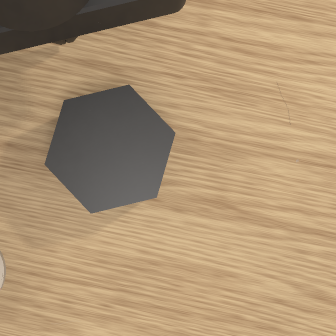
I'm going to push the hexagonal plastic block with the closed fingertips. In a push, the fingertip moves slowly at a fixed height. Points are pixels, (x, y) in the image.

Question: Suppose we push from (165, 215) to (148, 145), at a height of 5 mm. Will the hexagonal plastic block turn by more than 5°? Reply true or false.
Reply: true
